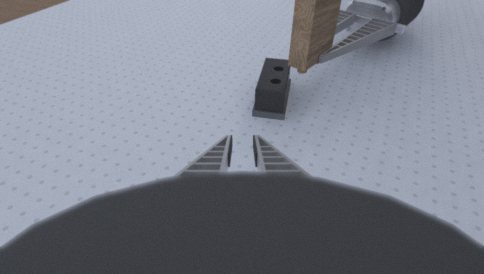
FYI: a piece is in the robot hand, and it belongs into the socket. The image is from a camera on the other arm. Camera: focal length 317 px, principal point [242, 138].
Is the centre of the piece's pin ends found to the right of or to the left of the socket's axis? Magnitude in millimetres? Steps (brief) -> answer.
Bottom at [308, 66], socket at [277, 74]
Gap along the axis ≈ 3.4 mm
Pushed straight in, it lands at [308, 70]
Its miss has a component of 30.2 px to the right
Scale that way ≈ 1.08 px/mm
Offset = 30.2 / 1.08 = 28.0 mm
Answer: right, 28.0 mm
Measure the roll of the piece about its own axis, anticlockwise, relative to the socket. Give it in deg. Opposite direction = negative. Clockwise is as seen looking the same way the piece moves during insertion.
-28
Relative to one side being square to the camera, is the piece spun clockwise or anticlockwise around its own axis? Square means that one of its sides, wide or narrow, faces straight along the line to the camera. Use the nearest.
clockwise
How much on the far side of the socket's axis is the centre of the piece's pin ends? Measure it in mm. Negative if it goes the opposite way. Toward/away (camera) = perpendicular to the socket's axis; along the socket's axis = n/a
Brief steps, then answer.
Bottom at [308, 66], socket at [277, 74]
Gap along the axis ≈ 3.4 mm
Pushed straight in, it lands at [308, 70]
Its miss has a component of 7.3 px further from the camera
Scale that way ≈ 0.51 px/mm
Offset = 7.3 / 0.51 = 14.3 mm
Answer: 14.3
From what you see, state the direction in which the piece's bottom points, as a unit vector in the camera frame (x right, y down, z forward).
[-0.01, 0.77, 0.64]
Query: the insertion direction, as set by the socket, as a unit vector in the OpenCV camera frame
[0.00, 0.77, 0.64]
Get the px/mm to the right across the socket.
1.1
